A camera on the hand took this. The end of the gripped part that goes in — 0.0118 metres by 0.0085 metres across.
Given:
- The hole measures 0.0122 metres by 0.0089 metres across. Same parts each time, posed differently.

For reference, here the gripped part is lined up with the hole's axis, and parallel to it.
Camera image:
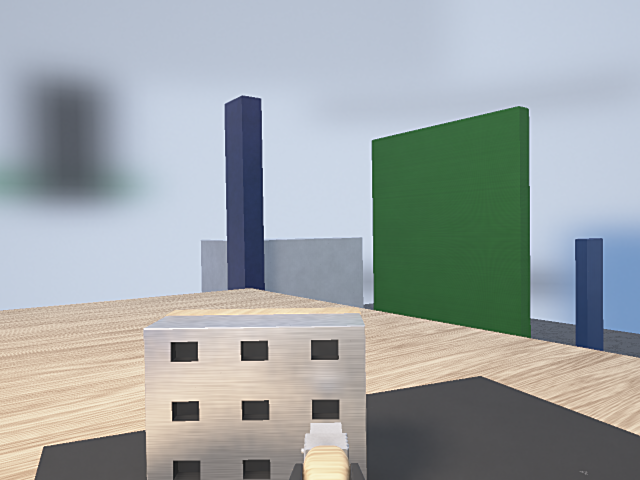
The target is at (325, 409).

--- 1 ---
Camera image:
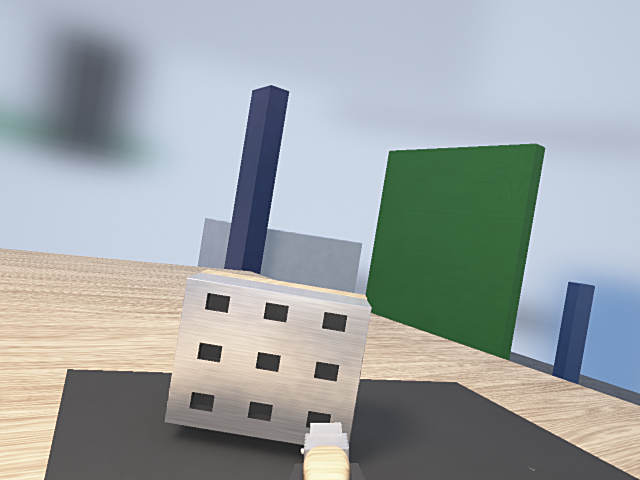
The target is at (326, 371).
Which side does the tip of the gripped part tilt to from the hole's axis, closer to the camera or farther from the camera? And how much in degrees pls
0.0°
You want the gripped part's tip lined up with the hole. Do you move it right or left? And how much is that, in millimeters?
1 mm right
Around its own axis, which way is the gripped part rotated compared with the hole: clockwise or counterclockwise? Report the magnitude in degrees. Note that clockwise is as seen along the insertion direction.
10.1° counterclockwise
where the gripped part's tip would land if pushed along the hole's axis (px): (325, 381)

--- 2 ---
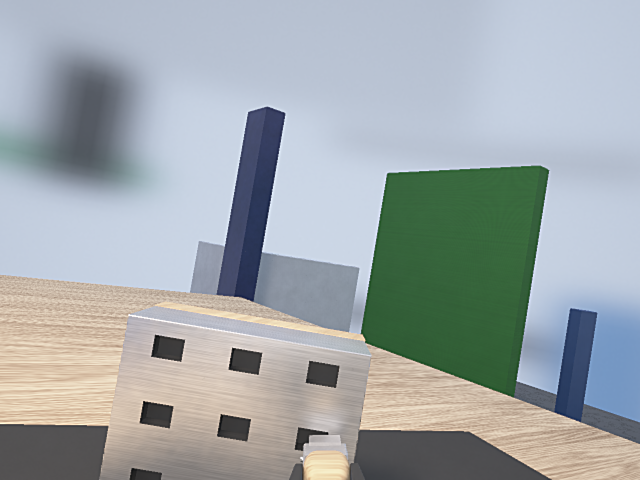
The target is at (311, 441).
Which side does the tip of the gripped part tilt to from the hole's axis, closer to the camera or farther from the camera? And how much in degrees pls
5.0° farther
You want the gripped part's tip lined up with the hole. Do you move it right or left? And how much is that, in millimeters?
5 mm left
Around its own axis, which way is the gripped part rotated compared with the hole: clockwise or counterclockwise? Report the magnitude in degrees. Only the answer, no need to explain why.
9.8° counterclockwise
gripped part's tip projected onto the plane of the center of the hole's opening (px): (324, 444)

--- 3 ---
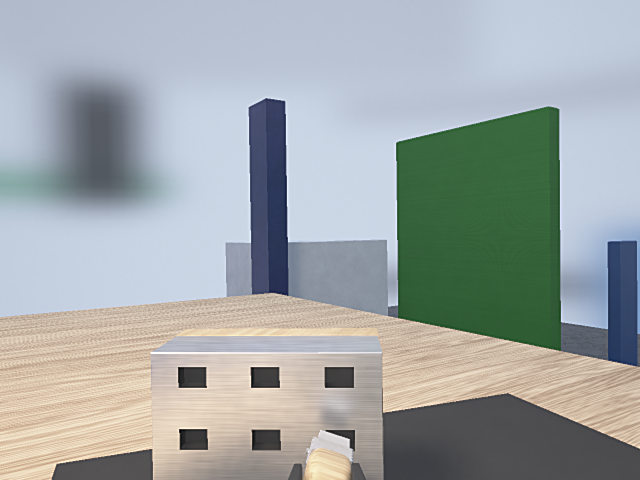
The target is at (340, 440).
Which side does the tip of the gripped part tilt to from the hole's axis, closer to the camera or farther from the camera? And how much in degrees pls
6.8° farther
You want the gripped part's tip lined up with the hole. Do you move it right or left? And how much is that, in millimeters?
3 mm right
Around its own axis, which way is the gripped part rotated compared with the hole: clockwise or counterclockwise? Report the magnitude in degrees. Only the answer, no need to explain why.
16.9° clockwise
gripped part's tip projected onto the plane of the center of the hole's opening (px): (332, 431)

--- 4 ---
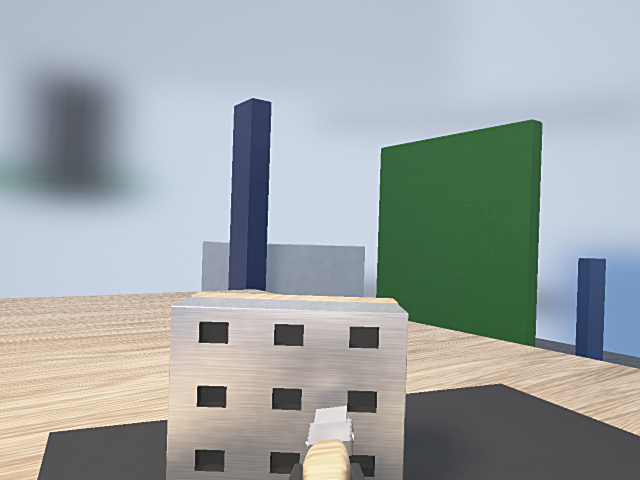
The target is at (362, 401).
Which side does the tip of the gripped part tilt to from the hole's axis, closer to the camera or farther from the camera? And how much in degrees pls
10.7° closer
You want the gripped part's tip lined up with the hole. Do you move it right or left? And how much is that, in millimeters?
12 mm right
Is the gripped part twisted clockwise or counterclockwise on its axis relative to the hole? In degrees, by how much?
10.6° counterclockwise
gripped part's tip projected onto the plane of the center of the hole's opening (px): (332, 406)

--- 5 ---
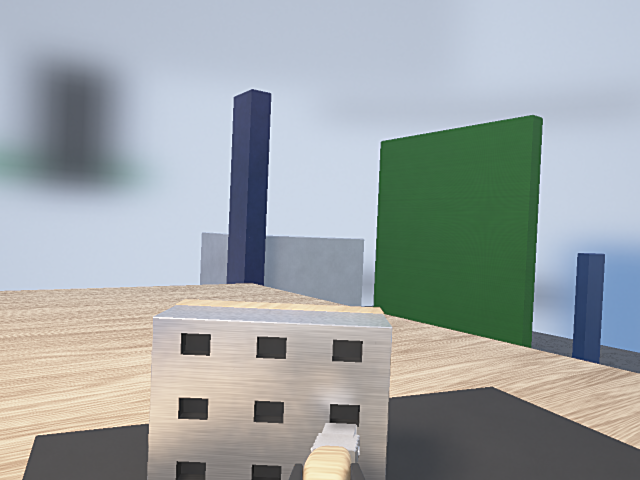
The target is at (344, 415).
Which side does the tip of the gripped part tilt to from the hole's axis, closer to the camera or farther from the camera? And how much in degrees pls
1.0° farther
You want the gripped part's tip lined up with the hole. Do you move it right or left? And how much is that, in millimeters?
2 mm right
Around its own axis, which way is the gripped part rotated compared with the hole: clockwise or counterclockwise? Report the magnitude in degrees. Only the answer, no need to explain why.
3.3° counterclockwise
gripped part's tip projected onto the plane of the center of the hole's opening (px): (340, 423)

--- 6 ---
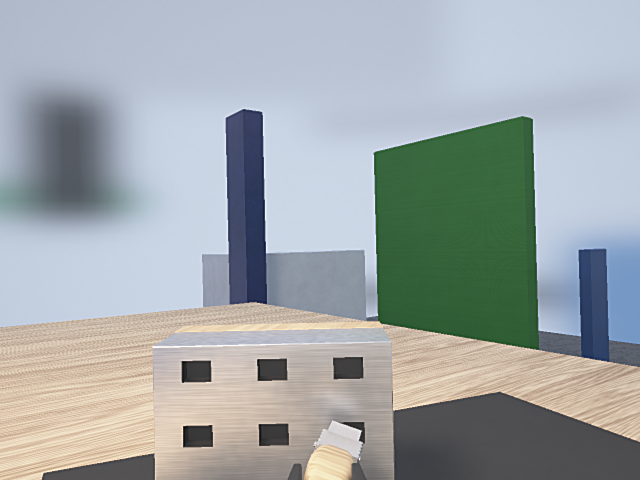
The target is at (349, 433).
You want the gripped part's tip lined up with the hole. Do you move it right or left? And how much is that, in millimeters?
2 mm right
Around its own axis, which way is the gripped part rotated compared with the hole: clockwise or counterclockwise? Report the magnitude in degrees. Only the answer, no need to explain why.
17.0° clockwise
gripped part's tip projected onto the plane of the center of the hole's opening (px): (343, 426)

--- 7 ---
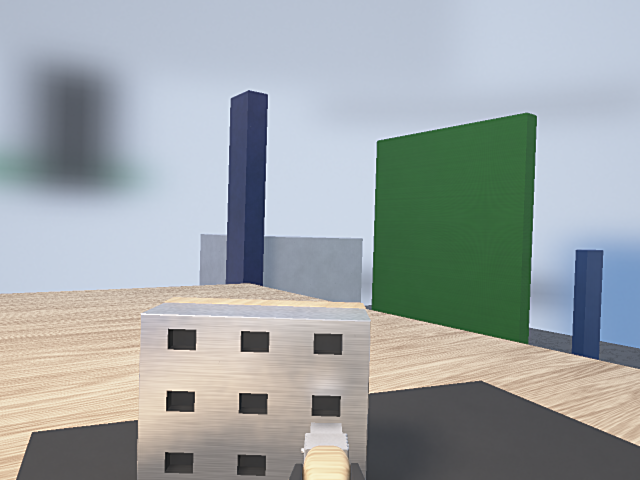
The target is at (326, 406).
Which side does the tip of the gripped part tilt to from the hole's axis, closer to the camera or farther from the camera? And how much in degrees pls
0.0°
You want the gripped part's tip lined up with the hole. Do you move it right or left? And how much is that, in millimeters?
0 mm
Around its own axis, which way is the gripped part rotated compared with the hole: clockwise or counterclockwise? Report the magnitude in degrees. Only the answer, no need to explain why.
1.3° counterclockwise
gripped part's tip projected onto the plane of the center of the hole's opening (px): (325, 416)
